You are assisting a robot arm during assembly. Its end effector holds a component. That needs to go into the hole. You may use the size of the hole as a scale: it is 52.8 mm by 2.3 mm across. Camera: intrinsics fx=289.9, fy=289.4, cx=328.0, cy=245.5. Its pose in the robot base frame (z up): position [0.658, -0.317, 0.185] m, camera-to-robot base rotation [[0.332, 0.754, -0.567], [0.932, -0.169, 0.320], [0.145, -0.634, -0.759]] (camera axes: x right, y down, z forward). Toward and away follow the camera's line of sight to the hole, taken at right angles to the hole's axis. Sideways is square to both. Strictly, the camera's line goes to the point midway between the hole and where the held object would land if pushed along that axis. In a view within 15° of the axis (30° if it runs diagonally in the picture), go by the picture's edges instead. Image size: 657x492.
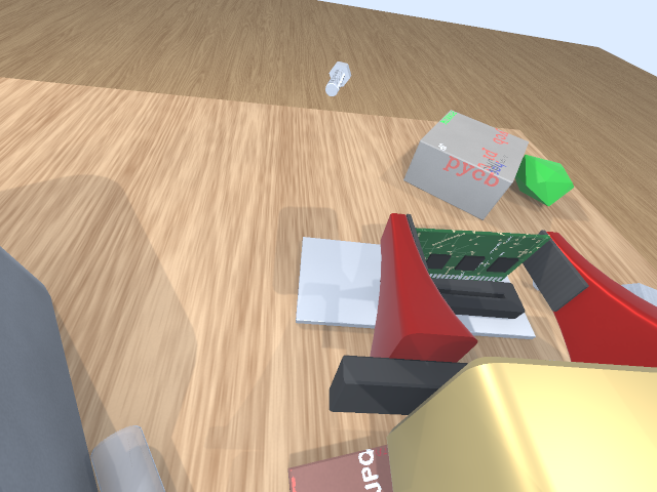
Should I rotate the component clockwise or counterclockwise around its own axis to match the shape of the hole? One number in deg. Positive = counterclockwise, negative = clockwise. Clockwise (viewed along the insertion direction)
0.4
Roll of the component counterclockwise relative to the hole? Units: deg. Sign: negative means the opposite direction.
-0.4
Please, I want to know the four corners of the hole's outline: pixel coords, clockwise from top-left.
(400, 284), (504, 293), (506, 298), (400, 289)
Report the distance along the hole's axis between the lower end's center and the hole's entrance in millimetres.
6 mm
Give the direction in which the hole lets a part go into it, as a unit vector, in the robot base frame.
[0.00, 0.00, -1.00]
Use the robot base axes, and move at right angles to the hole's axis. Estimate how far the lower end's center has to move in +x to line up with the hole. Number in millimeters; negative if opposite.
5
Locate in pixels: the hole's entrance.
(454, 291)
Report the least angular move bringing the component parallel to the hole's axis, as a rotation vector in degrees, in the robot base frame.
[-6, -3, 0]
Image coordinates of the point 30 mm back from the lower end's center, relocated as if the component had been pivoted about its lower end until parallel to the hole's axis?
(480, 234)
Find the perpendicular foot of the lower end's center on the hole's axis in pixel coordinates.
(460, 284)
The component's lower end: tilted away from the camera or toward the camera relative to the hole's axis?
away
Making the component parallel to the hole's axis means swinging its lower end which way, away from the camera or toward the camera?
toward
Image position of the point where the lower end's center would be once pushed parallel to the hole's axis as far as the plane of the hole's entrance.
(439, 284)
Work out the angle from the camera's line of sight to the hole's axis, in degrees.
43.7 degrees
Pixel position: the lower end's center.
(445, 277)
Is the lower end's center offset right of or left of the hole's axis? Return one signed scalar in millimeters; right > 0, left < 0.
-7
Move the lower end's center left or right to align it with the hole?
right
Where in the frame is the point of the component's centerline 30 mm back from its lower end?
(476, 239)
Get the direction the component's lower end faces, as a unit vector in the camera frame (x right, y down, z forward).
[-0.06, 0.57, 0.82]
